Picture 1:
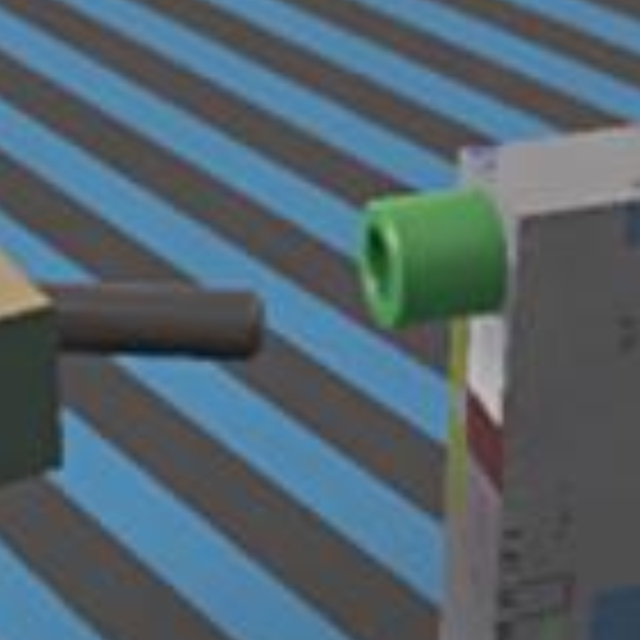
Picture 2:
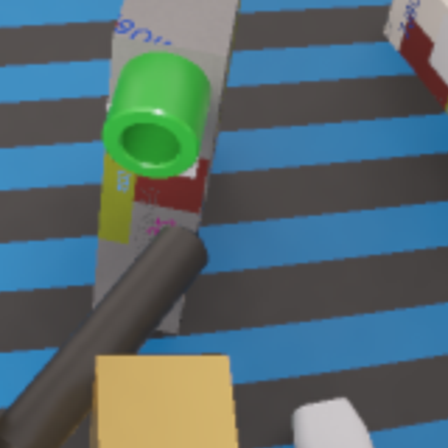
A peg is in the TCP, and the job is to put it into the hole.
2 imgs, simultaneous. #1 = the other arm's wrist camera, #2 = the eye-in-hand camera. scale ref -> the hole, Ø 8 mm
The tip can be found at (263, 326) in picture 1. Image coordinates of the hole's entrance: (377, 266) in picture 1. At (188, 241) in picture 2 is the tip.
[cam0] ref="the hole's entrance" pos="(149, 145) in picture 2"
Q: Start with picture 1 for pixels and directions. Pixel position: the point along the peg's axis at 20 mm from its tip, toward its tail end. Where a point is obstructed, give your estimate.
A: (63, 317)
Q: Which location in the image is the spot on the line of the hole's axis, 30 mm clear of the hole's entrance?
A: (91, 308)
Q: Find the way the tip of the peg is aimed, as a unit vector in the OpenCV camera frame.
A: [0.98, 0.04, -0.17]
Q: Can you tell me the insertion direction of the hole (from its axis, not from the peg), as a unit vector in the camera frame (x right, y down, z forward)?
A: [0.98, -0.14, 0.16]
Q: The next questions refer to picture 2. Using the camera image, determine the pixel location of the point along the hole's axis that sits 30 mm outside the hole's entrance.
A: (101, 328)
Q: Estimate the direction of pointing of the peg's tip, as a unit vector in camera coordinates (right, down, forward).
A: [0.58, -0.56, 0.59]
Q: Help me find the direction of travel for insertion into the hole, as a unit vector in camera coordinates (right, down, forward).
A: [0.24, -0.67, 0.70]
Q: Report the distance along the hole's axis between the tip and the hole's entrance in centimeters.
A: 1.44 cm
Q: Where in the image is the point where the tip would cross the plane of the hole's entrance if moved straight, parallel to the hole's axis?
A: (205, 158)
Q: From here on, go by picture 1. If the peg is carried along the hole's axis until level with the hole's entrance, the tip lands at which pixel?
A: (402, 304)
